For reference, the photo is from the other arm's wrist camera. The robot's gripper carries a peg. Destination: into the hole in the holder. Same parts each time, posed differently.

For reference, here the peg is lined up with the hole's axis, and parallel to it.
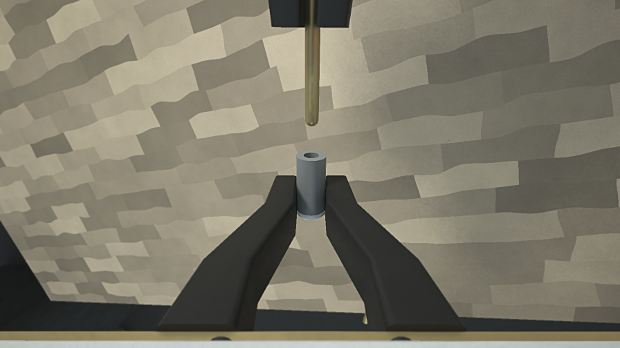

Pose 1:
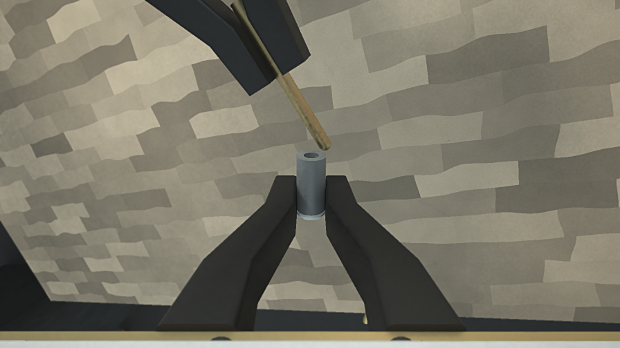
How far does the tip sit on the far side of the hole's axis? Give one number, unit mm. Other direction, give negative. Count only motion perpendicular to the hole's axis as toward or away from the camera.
3.7
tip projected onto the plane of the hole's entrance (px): (327, 152)
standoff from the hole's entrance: 1.2 mm

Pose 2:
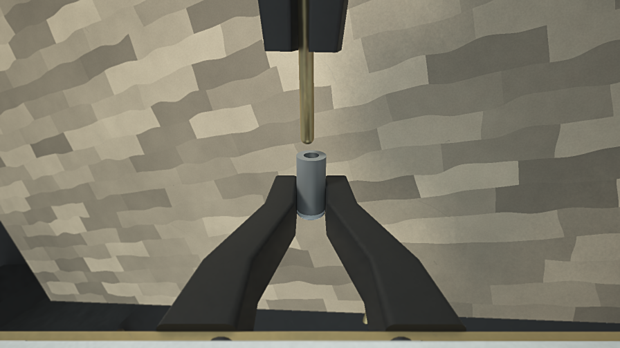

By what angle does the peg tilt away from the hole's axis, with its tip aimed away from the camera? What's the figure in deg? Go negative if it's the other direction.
0

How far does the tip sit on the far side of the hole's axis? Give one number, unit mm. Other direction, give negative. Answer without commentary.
0.0
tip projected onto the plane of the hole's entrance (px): (307, 155)
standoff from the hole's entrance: 4.5 mm

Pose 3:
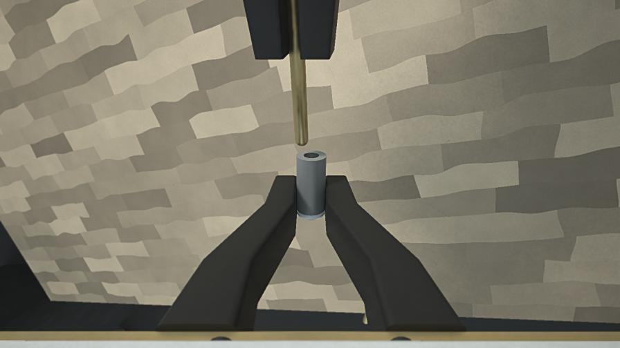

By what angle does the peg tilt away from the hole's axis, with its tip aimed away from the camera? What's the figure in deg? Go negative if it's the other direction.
7

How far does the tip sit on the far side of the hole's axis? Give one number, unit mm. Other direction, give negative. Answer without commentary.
-0.4
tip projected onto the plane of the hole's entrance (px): (301, 155)
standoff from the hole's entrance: 4.2 mm

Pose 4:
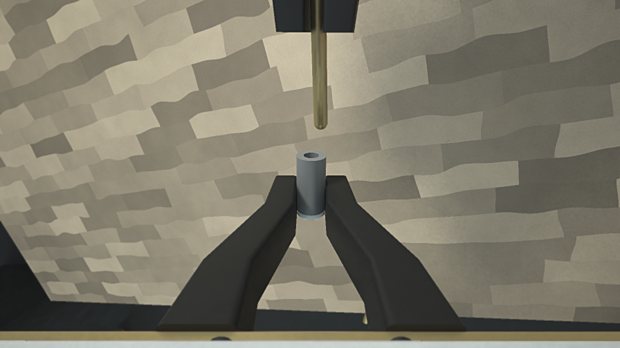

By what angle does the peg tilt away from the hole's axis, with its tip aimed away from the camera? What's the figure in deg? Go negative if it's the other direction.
2

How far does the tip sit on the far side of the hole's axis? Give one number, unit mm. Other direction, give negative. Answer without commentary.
0.6
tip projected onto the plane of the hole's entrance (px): (320, 154)
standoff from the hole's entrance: 10.1 mm
